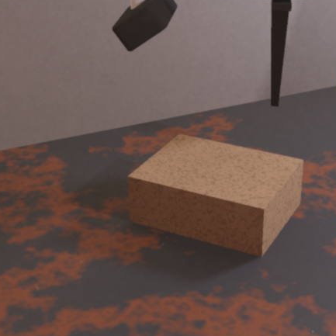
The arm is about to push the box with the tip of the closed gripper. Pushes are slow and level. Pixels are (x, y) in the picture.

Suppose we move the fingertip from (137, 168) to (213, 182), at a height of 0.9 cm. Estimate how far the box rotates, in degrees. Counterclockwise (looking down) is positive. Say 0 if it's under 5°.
-18
